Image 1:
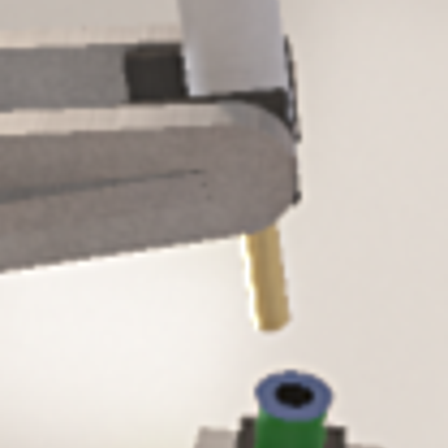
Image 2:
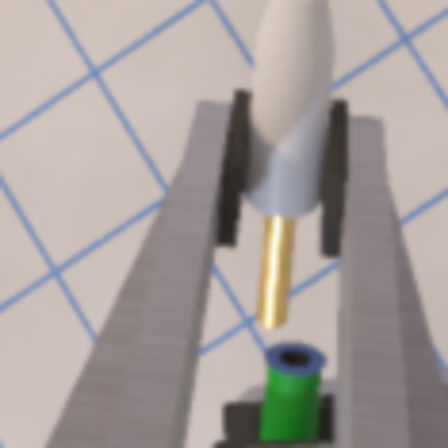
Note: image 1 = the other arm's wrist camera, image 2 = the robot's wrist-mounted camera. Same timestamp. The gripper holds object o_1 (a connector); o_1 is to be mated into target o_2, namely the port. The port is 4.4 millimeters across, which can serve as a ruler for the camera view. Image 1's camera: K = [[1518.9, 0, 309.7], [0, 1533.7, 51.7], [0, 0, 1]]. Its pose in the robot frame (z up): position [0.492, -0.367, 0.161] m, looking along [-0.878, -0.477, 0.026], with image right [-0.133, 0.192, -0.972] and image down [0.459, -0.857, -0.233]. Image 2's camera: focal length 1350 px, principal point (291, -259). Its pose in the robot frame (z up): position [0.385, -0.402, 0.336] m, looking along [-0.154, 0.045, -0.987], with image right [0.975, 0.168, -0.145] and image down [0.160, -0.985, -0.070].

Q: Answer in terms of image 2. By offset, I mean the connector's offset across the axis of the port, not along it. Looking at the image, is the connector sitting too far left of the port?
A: Yes

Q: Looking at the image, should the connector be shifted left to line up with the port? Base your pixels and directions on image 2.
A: No

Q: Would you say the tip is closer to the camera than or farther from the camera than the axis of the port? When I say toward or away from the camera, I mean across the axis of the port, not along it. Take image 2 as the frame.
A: Closer

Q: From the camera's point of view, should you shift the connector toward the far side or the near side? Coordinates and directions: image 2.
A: The far side

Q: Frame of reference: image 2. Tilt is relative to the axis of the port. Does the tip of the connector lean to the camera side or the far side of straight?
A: It leans to the far side, by 10°.

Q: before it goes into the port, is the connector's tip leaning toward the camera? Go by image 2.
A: no
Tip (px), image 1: (272, 325)
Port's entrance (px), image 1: (293, 395)
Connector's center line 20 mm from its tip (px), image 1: (248, 154)
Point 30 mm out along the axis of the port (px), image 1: (316, 135)
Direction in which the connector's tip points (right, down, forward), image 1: [0.10, 0.90, 0.41]
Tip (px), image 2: (271, 321)
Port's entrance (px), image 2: (295, 358)
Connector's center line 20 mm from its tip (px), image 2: (284, 181)
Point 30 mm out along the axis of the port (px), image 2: (314, 130)
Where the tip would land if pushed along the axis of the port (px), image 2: (267, 367)
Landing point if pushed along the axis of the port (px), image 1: (268, 373)

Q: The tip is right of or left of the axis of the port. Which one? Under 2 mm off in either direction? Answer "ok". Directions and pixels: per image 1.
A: Left
